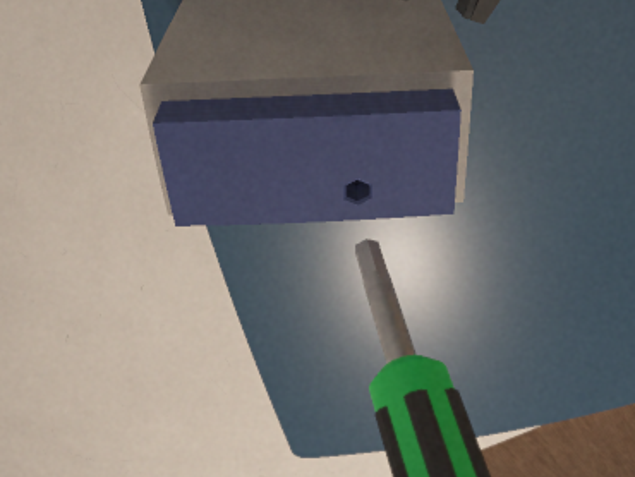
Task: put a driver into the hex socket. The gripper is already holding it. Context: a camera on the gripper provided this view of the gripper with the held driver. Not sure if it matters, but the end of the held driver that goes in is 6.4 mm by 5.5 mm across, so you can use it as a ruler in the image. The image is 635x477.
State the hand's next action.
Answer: Swing the driver's back end 9° left and 8° towards the camera, pivoting on its tip. Move the driver 1 mm left and 1 mm towards the camera. Then slide it straight in.
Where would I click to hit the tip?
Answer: x=366, y=246
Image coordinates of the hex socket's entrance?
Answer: x=357, y=192
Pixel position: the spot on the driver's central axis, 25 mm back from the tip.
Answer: x=393, y=332
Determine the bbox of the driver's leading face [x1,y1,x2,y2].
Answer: [354, 237, 377, 254]
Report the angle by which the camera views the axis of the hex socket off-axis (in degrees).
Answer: 38
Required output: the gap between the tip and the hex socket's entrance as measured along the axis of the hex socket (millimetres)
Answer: 20
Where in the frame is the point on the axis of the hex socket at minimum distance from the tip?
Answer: x=362, y=243
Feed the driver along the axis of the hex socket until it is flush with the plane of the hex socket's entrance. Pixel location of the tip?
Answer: x=361, y=194
